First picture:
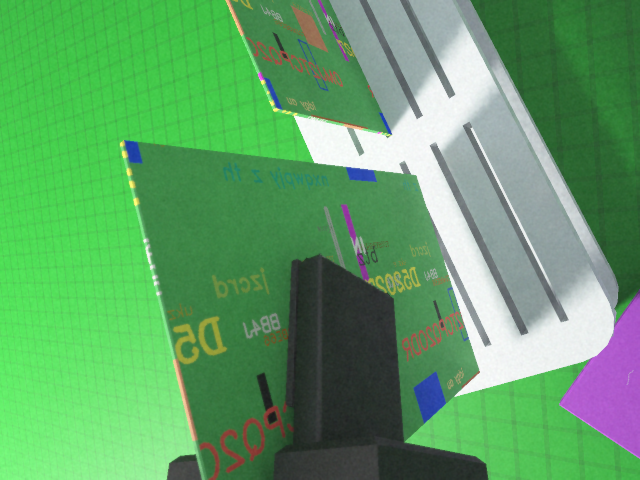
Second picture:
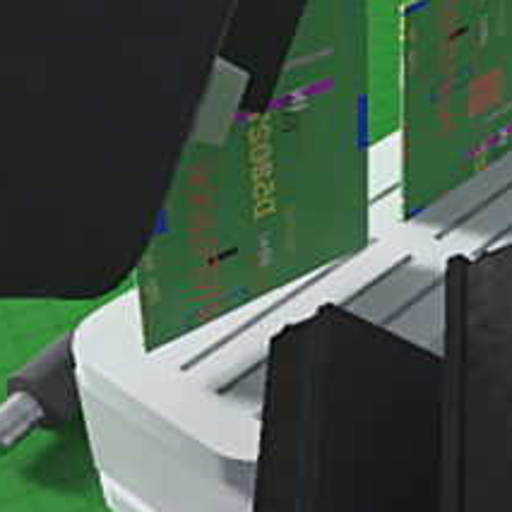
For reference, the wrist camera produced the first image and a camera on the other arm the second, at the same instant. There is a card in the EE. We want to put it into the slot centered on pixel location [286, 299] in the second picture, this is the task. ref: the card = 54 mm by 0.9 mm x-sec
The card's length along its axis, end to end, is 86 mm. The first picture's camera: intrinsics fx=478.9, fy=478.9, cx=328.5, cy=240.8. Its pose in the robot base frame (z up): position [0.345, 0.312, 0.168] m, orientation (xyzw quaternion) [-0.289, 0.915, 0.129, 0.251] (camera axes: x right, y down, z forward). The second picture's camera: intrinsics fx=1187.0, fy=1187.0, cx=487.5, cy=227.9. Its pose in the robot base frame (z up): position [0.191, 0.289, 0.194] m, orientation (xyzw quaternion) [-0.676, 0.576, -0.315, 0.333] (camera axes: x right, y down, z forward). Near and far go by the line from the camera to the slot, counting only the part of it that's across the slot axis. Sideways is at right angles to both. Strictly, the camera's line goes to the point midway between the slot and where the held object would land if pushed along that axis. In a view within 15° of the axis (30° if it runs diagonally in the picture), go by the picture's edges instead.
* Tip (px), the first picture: (446, 271)
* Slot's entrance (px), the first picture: (443, 251)
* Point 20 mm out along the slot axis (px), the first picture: (415, 260)
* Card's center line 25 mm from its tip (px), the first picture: (404, 284)
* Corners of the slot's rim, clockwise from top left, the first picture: (399, 164), (405, 161), (491, 343), (484, 345)
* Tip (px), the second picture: (265, 294)
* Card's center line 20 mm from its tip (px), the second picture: (259, 208)
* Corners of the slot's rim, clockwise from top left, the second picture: (178, 366), (371, 237), (378, 240), (186, 371)
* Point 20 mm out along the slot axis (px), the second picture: (280, 218)
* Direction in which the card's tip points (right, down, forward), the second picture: [-0.05, 0.84, 0.54]
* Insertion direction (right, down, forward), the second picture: [-0.04, 0.81, 0.58]
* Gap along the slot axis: 4.3 mm
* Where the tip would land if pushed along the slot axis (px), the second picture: (266, 311)
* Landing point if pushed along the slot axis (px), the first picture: (451, 269)
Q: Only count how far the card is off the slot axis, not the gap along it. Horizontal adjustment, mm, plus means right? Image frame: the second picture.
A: 4.1 mm
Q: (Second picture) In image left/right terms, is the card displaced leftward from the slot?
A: Yes
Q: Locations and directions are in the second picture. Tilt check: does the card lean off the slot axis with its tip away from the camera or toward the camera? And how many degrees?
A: 3° toward
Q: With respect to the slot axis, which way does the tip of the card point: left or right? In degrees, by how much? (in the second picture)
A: 1° left
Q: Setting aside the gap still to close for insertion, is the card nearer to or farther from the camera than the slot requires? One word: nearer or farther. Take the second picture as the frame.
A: nearer
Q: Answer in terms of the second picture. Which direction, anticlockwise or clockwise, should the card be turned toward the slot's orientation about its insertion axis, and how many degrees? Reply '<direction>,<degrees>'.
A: anticlockwise,7
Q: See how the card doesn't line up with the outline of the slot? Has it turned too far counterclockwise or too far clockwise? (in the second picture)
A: clockwise
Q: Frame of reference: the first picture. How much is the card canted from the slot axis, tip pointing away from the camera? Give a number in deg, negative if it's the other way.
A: -2
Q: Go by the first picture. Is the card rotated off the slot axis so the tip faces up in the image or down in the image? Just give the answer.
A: Down
